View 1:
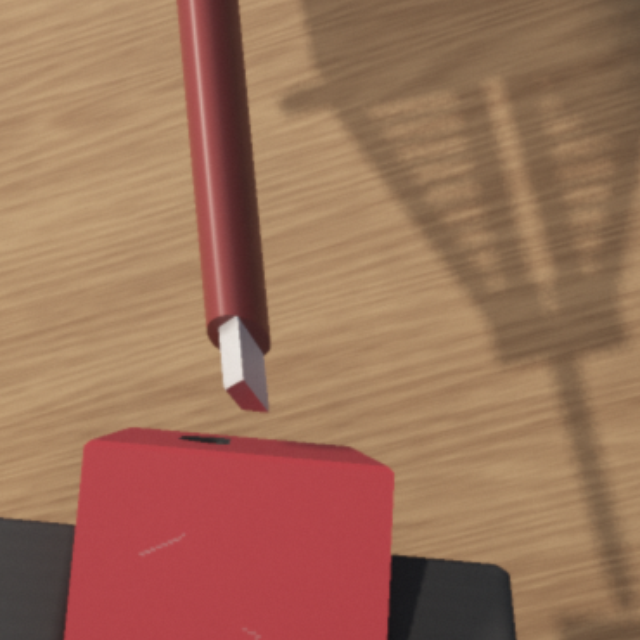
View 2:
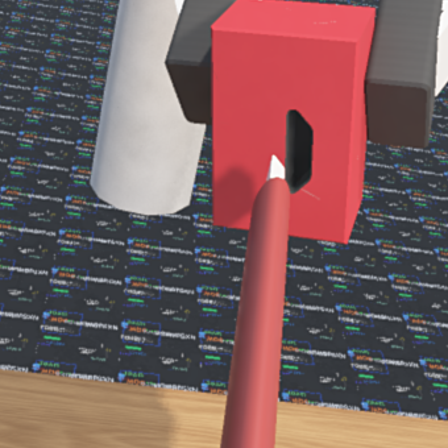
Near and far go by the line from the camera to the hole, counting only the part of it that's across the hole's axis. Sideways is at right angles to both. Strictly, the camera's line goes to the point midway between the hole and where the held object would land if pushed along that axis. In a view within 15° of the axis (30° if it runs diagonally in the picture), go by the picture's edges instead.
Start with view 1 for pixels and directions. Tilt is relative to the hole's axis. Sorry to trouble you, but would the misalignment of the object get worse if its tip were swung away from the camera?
No

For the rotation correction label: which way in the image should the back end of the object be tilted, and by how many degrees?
Right, 9°

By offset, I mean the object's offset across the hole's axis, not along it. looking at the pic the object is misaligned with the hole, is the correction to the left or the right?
to the left

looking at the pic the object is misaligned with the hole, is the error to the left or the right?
to the right

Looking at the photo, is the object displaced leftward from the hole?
No

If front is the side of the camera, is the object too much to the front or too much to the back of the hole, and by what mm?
Too much to the back, 4 mm.
